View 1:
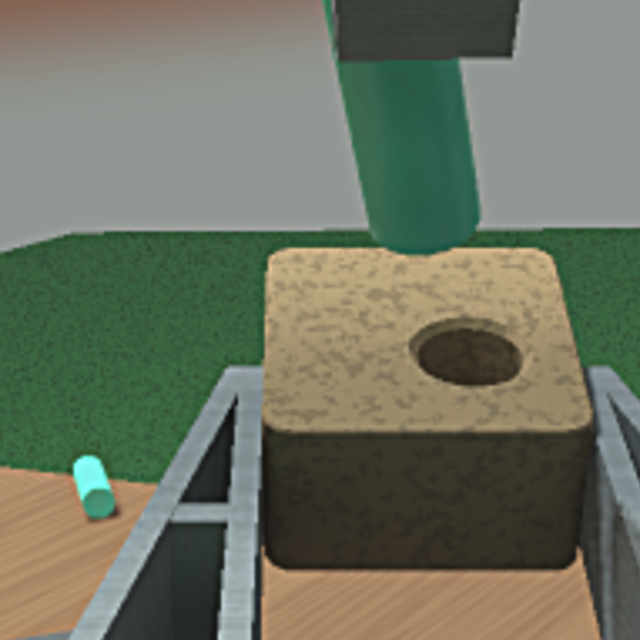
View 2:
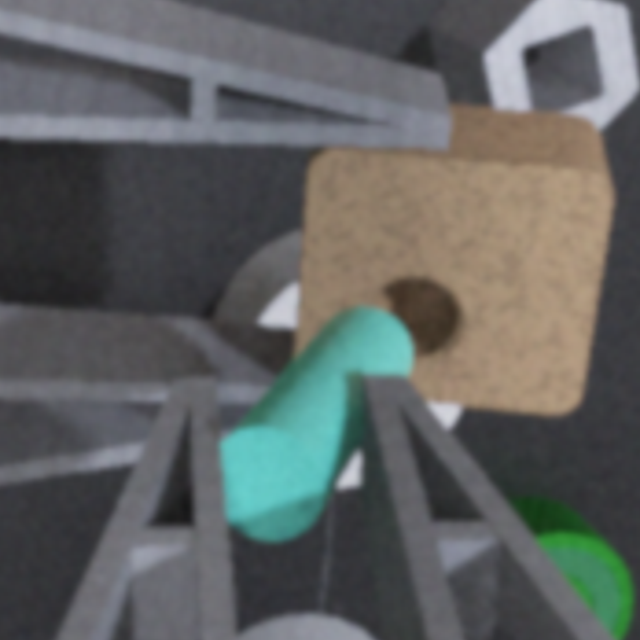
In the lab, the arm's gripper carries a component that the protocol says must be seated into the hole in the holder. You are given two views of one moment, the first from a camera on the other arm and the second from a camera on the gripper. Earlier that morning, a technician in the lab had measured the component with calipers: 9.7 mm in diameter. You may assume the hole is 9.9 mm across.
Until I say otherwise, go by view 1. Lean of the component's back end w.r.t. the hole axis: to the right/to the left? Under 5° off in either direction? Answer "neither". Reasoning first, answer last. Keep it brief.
Tip at [424, 217]
10 mm back along its center line: [408, 126]
If it were straight, that would be at [429, 111]
The difference has a component of 19.2 px to the left
At about 12.28 px/mm, that's 19.2 / 12.28 = 1.6 mm
Its back end leans asin(1.6 / 10) = 9° that way, so its tip points to the right
=> left

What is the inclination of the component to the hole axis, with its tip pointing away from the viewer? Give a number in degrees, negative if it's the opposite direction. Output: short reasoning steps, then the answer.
If it were straight, the component would be seen about 61° from end-on
It's seen about 49° from end-on
Its back end leans 61 - 49 = 12° toward the viewer, so its tip points away from the viewer
=> 12

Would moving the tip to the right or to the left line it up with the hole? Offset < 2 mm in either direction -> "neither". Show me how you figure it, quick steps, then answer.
Tip at [424, 217], hole at [470, 350]
Gap along the axis ≈ 17.1 mm
Pushed straight in, it lands at [417, 381]
Its miss has a component of 51.5 px to the left
Scale that way ≈ 10.92 px/mm
Offset = 51.5 / 10.92 = 4.7 mm
=> right

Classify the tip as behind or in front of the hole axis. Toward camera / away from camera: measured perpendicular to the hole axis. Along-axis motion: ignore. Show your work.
View 1: tip at [424, 217], hole at [470, 350]
View 2: tip at [364, 353], hole at [411, 322]
Let g be the gap along the axis, d the offset away from view 1's camera, and s the offset to the right in view 1
s ≈ -4.7 mm
In view 1 it looks 11.1 mm out along the axis: 0.83 g + 0.56 d + 0.01 s = 11.1
In view 2 it looks -4.6 mm across the axis (right is positive): 0.98 d - 0.18 s = -4.6
Solving: g = 17.2 mm, d = -5.6 mm
=> in front

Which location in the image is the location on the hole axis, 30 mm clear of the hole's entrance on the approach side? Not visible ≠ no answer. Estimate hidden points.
[489, 53]

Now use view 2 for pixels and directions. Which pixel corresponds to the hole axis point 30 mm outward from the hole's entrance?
[408, 474]

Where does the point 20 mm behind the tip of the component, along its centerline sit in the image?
[314, 419]

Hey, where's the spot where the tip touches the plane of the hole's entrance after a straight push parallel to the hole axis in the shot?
[369, 275]

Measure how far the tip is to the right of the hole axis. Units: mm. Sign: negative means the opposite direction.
-4.7

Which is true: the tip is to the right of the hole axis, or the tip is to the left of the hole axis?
left
